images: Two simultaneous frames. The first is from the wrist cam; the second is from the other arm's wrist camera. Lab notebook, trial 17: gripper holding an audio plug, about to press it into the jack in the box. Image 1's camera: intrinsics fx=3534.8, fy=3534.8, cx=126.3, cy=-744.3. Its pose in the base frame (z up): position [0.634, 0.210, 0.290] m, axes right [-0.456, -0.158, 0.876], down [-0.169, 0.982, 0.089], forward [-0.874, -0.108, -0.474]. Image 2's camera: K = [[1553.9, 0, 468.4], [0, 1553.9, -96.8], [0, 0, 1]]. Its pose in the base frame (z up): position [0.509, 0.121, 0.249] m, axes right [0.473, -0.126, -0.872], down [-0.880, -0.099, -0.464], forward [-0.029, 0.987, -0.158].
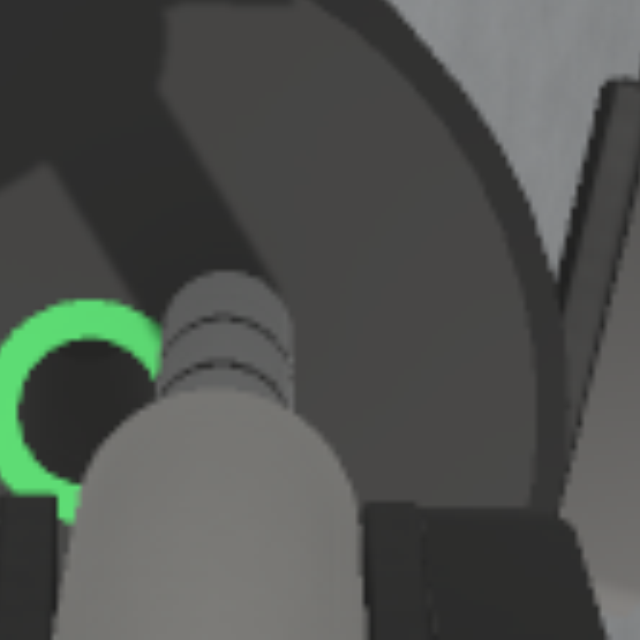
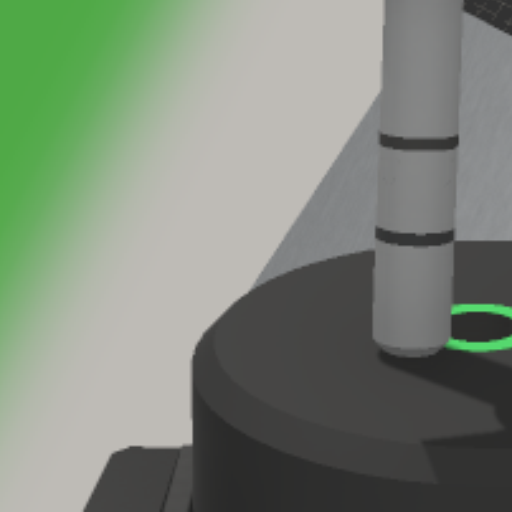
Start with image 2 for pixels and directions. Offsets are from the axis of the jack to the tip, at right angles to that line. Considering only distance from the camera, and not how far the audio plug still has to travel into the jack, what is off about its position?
It is too close to the camera
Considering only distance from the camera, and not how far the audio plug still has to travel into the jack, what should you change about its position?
Move it farther from the camera
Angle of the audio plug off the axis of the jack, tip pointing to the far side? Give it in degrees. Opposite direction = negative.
-5
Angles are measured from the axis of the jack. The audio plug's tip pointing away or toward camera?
toward
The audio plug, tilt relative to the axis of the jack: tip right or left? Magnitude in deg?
2° left
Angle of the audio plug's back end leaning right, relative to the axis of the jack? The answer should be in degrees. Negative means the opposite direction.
2
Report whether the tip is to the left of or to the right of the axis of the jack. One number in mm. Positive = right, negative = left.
-5.5
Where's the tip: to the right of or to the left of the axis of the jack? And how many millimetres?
5.5 mm left
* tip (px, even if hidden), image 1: (227, 331)
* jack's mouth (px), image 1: (89, 411)
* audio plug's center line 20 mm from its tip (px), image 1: (220, 456)
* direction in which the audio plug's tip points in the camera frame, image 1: [0.04, 0.03, 1.00]
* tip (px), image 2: (410, 348)
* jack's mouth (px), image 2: (477, 326)
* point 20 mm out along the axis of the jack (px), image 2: (478, 93)
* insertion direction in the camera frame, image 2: [0.00, 1.00, 0.10]
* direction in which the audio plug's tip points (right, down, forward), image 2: [-0.04, 1.00, 0.01]
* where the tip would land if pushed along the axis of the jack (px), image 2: (410, 352)
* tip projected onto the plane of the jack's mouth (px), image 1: (227, 330)
